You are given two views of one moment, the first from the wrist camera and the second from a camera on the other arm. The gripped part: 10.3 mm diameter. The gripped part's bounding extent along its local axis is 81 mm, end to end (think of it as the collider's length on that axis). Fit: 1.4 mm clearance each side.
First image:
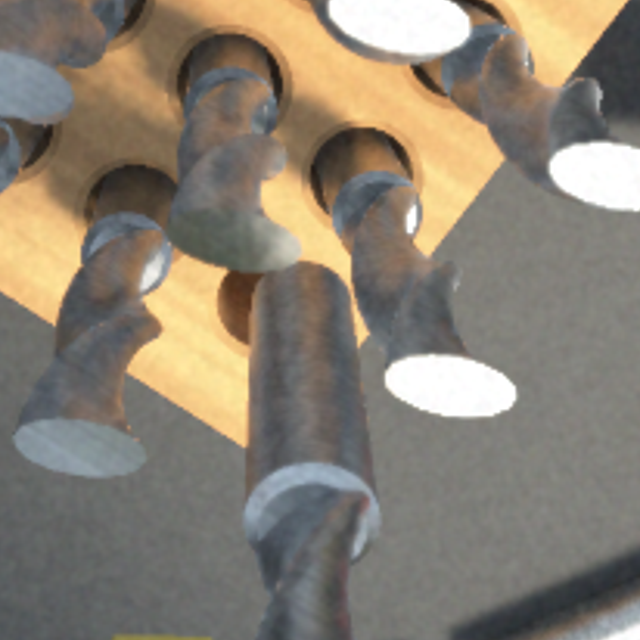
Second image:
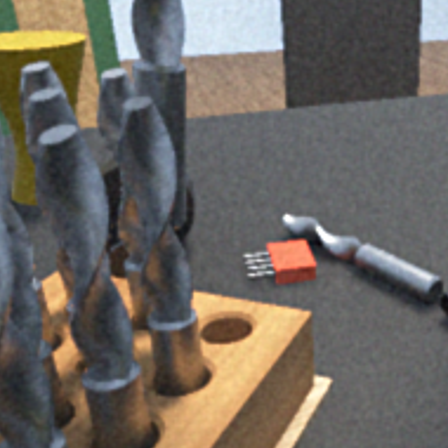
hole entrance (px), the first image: [267, 305]
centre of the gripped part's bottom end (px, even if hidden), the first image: [301, 301]
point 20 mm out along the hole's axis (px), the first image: [273, 369]
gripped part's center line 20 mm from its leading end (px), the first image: [306, 409]
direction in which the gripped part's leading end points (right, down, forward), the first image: [0.00, -0.34, 0.94]
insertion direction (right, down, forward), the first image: [-0.04, -0.22, 0.97]
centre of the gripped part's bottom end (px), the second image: [162, 223]
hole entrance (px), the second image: [226, 327]
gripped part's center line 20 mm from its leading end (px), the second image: [160, 138]
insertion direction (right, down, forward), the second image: [-0.01, 0.89, 0.46]
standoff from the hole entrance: 28.6 mm
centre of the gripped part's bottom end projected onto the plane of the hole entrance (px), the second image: [178, 329]
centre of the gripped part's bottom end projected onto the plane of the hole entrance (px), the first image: [287, 220]
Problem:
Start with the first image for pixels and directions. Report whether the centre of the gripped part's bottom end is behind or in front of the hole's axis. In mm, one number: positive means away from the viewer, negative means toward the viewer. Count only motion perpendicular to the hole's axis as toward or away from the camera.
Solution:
-10.9
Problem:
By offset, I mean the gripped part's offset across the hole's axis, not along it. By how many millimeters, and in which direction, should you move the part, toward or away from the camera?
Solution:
10.9 mm away from the camera
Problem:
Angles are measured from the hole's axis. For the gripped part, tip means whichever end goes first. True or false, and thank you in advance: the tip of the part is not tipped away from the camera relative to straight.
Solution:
True
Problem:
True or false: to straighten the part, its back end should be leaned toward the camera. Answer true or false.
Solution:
true
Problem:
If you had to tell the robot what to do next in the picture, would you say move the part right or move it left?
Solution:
I'd say move it left.
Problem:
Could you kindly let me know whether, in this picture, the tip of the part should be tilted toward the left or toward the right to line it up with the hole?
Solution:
The tip should be tilted toward the left.
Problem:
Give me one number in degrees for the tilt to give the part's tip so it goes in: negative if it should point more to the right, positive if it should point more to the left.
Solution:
+3°
